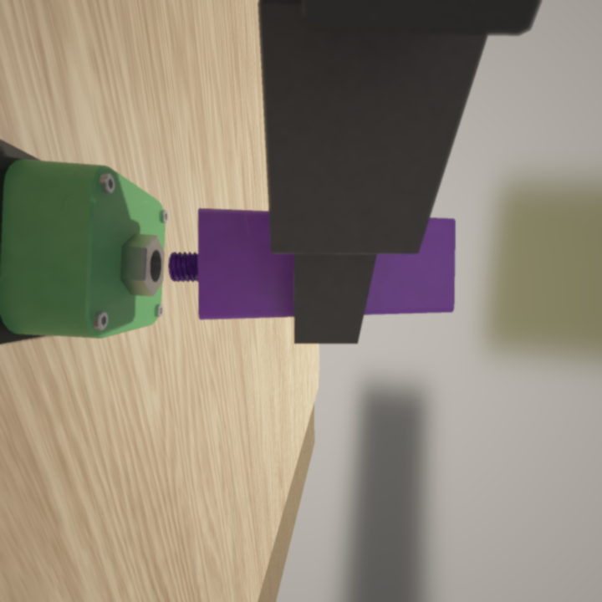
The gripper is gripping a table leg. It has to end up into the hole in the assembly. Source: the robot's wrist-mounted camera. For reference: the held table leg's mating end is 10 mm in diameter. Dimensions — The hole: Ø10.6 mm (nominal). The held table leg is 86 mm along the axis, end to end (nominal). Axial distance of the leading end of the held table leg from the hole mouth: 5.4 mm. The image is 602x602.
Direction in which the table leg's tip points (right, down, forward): [-1.00, 0.00, -0.02]
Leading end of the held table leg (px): [172, 266]
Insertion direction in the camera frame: [-1.00, -0.06, -0.04]
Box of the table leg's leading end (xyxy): [167, 252, 177, 281]
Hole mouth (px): [155, 266]
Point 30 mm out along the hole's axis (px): [249, 272]

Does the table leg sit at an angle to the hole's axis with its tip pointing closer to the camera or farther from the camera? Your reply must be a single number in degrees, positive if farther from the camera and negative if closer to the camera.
1
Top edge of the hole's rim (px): [156, 249]
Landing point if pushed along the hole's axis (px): [156, 265]
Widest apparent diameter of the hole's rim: 33 px
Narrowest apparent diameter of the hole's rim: 12 px
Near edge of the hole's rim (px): [149, 265]
